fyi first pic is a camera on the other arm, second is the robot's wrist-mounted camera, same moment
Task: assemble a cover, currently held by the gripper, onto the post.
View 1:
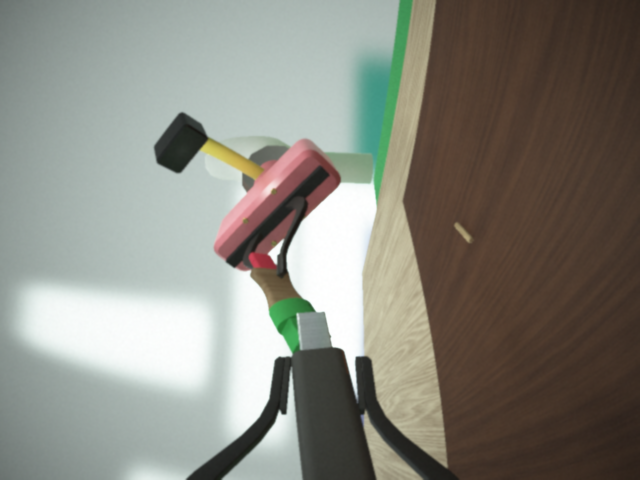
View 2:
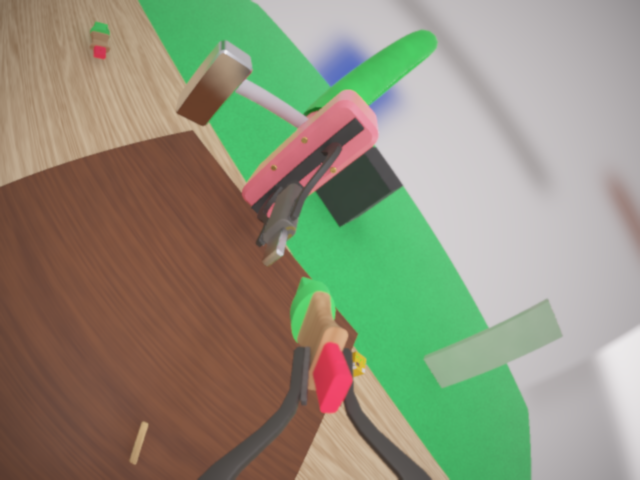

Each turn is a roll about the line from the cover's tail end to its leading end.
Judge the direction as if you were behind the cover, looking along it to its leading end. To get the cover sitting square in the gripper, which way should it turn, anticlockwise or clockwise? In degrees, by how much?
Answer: Anticlockwise, 18°

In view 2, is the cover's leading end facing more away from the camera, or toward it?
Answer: Away

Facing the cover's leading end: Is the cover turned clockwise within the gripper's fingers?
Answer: No

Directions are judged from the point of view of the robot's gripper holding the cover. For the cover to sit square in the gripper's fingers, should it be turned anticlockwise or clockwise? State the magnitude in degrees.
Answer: Anticlockwise, 18°

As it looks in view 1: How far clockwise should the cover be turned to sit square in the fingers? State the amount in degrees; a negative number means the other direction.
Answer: 18
